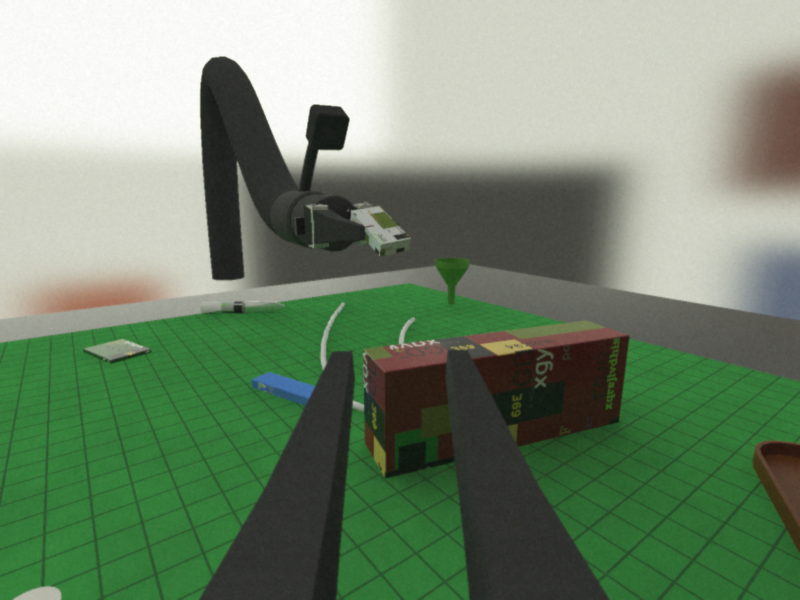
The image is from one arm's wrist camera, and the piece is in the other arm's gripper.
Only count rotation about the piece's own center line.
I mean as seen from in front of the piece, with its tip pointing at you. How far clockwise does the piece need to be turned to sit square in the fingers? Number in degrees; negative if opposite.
7.4

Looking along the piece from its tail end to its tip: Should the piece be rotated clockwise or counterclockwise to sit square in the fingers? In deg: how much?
7.4° counterclockwise

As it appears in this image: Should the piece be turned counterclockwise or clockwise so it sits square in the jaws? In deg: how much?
7.4° clockwise

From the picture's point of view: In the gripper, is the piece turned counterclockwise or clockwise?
counterclockwise
